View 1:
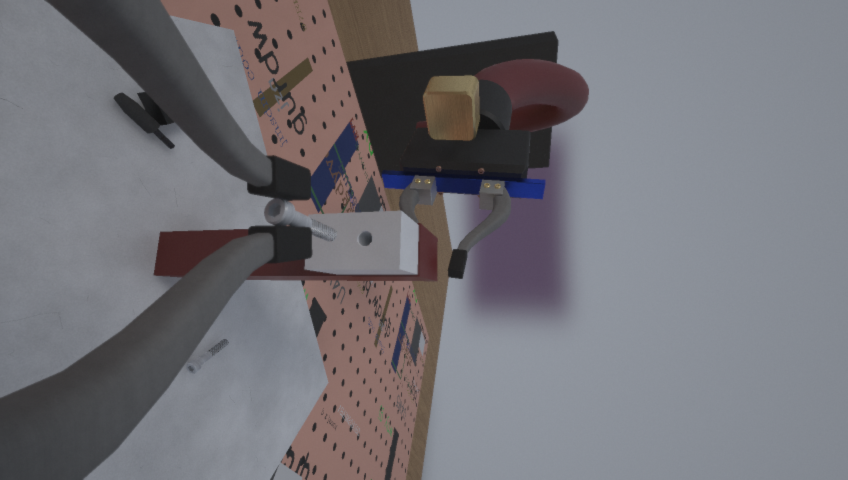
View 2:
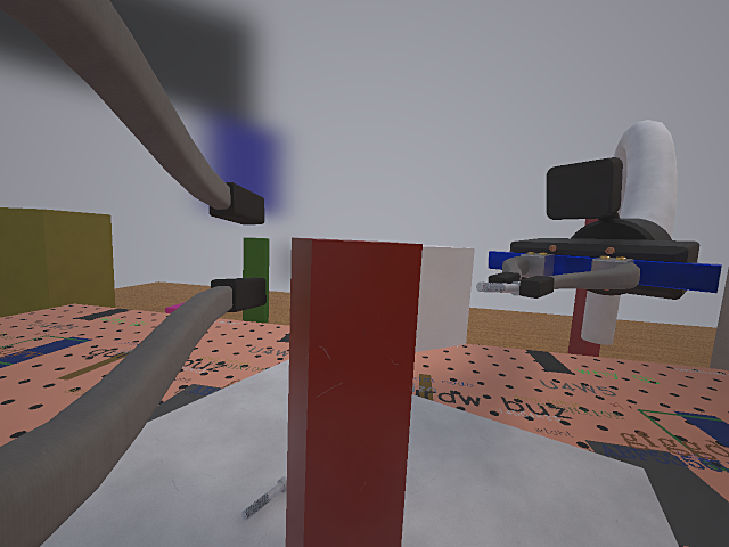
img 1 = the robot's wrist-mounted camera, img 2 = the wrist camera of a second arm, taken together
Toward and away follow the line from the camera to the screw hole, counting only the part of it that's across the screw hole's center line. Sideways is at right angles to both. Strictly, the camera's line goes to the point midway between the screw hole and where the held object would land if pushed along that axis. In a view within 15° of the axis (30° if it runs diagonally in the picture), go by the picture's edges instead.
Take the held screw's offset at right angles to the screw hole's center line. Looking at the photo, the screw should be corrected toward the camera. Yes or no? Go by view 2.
Yes
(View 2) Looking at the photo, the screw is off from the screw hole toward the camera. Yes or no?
No
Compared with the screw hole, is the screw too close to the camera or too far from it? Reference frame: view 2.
Too far
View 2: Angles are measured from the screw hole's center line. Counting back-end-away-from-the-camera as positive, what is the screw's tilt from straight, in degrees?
-3 degrees
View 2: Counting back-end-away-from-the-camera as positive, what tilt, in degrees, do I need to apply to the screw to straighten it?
3 degrees
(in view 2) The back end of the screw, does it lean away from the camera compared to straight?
No
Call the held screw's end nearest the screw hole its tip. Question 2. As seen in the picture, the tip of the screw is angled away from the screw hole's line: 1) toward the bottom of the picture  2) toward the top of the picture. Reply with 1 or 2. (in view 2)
2
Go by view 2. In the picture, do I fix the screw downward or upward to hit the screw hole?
Fix it upward in the picture.
